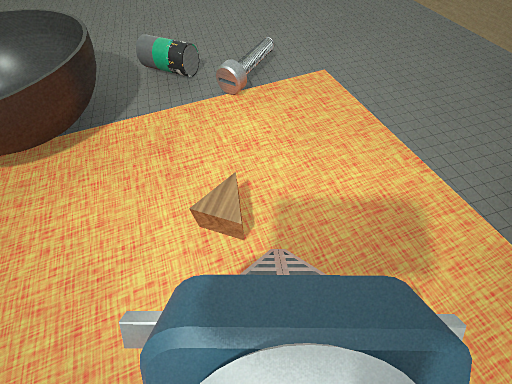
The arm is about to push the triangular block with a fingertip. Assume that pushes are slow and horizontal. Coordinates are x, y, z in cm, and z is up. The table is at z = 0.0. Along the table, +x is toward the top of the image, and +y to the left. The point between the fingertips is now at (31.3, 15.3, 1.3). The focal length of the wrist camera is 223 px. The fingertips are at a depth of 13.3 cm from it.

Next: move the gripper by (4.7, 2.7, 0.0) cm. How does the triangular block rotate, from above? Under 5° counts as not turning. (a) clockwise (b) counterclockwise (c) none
b
